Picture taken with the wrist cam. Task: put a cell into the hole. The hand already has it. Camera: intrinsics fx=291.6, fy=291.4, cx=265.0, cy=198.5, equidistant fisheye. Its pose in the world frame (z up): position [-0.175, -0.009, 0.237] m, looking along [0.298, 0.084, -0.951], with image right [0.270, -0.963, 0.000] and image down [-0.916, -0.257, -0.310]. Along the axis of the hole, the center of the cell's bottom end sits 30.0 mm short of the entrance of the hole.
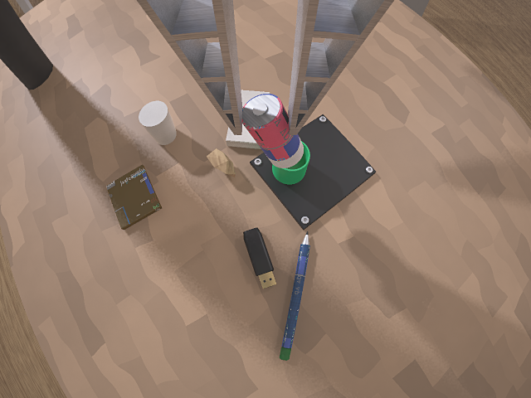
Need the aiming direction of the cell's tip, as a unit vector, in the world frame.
[0.03, -0.36, -0.93]
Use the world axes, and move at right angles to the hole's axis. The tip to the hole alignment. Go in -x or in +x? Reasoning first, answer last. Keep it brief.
Move right ≈ 4.3 mm, along [0.10, -1.00, 0.00]
Move away from the camera ≈ 14.8 mm, along [1.00, 0.10, 0.00]
x: 4.3 × 0.1 + 14.8 × 1.0 = 15.2 mm
So: +x
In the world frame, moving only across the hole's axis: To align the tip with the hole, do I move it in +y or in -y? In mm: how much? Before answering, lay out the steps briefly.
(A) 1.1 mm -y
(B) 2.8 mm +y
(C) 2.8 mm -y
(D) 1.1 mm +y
Move right ≈ 4.3 mm, along [0.10, -1.00, 0.00]
Move away from the camera ≈ 14.8 mm, along [1.00, 0.10, 0.00]
y: 4.3 × -1.0 + 14.8 × 0.1 = -2.8 mm
So: C
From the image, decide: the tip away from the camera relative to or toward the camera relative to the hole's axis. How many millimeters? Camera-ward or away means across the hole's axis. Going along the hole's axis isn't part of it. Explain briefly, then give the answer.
Tip at (286, 152), hole at (291, 154)
Gap along the axis ≈ 30.0 mm
Pushed straight in, it lands at (283, 169)
Its miss has a component of 16.2 px toward the camera
Scale that way ≈ 1.1 px/mm
Offset = 16.2 / 1.1 = 14.7 mm
So: 14.7 mm toward
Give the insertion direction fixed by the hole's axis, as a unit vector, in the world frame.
[0.00, 0.00, -1.00]
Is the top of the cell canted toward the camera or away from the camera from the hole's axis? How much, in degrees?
0°
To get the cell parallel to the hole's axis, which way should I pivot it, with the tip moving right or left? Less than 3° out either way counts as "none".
left
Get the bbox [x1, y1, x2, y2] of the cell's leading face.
[269, 136, 303, 168]
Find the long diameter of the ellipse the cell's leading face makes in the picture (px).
36
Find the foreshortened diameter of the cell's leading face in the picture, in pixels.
30
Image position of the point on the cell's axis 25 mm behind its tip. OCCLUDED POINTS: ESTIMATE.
(274, 133)
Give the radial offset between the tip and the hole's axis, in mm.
15.4
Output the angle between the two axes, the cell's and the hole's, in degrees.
21
